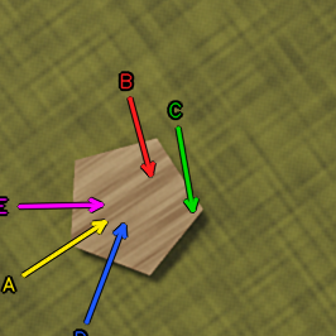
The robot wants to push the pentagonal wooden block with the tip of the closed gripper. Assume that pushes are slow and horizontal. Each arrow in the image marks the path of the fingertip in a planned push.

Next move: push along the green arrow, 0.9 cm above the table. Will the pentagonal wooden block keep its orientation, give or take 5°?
No
